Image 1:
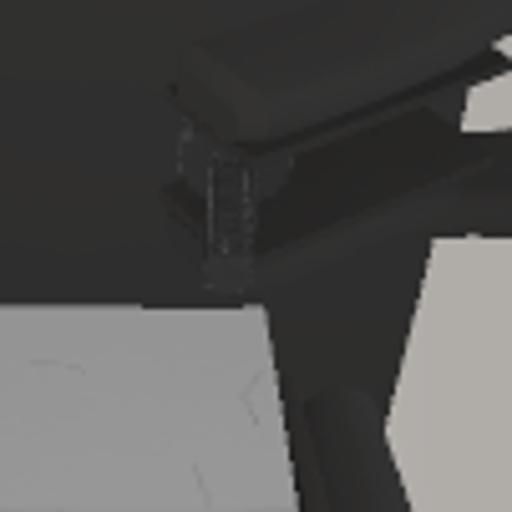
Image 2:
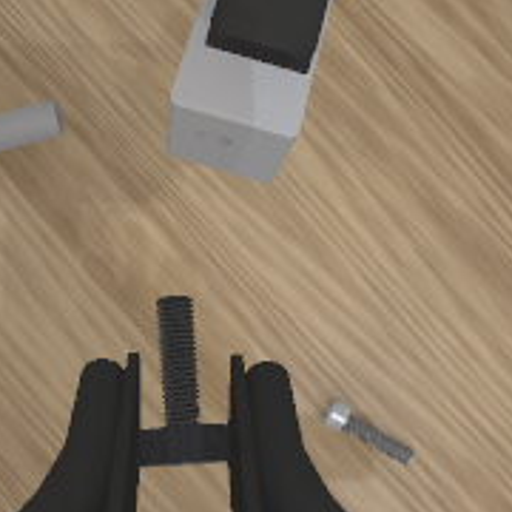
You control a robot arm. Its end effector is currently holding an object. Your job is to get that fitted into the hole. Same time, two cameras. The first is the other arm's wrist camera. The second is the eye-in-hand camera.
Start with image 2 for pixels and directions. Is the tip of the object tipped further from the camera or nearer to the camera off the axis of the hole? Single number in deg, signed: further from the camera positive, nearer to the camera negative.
6
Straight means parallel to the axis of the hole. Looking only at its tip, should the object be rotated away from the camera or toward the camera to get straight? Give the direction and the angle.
Toward the camera, 6°
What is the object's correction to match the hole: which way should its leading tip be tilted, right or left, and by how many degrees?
Right, 19 degrees
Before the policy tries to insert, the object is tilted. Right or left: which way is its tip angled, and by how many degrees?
Left, 19 degrees
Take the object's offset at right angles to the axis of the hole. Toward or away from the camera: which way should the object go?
Away from the camera
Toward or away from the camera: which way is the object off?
Toward the camera
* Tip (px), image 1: [226, 277]
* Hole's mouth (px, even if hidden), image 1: [140, 427]
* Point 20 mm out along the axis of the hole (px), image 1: [140, 315]
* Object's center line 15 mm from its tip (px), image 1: [233, 176]
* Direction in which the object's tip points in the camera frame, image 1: [-0.08, 0.58, -0.81]
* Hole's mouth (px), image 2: [214, 138]
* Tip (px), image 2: [174, 299]
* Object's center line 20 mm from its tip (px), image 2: [185, 452]
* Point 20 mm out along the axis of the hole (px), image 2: [177, 265]
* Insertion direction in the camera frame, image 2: [0.26, -0.92, 0.29]
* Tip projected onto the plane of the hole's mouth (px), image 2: [225, 120]
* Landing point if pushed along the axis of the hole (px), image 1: [243, 416]
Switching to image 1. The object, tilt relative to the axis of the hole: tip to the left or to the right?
Left
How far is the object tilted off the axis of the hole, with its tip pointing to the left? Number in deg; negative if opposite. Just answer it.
7
